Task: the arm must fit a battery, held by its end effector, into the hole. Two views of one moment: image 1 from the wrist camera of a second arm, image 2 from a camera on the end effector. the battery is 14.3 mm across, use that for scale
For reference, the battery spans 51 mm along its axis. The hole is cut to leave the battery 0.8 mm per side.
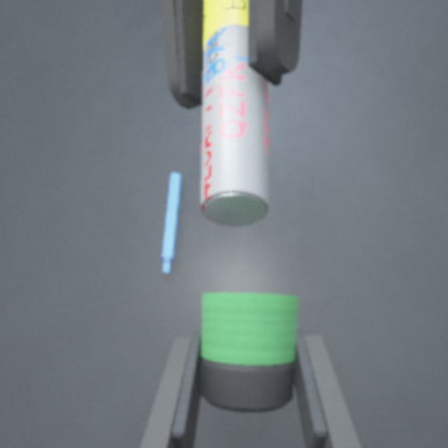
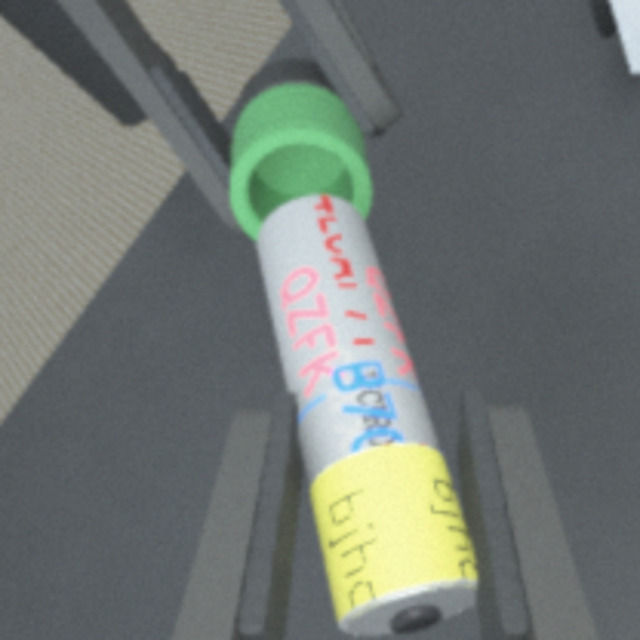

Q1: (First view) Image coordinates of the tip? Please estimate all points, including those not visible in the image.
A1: [234, 212]
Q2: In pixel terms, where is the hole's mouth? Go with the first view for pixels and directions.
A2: [250, 295]
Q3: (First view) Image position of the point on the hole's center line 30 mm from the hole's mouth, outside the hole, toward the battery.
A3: [255, 157]
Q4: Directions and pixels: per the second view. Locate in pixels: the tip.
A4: [311, 237]
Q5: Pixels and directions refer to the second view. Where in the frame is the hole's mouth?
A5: [301, 197]
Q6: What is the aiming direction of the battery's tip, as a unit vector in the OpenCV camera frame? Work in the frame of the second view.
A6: [-0.22, -0.84, 0.50]
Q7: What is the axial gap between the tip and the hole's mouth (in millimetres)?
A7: 17 mm
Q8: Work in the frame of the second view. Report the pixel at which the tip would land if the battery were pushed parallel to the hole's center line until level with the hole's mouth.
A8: [307, 166]
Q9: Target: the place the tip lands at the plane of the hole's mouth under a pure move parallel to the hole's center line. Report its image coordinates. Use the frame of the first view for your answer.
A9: [232, 294]
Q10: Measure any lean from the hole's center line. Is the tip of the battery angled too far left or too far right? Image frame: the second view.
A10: Too far left
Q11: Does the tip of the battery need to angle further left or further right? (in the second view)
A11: Further right
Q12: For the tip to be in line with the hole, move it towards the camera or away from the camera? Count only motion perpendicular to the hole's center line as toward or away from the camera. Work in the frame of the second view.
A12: away
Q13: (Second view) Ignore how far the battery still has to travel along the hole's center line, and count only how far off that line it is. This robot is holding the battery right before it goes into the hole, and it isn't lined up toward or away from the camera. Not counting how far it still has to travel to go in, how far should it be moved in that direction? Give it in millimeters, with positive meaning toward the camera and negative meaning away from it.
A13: -5 mm
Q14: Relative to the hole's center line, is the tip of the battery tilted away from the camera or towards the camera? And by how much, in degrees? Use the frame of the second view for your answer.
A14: towards, 8°
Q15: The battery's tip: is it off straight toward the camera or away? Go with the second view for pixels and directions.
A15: Toward, by 8°.
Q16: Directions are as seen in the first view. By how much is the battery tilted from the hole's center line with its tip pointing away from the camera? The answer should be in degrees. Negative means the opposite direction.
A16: -12
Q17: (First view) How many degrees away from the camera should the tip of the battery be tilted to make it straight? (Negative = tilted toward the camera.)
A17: 12°
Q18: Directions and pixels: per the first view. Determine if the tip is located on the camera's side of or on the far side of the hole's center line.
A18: camera's side
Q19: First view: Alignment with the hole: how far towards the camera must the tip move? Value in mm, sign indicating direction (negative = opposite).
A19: -3
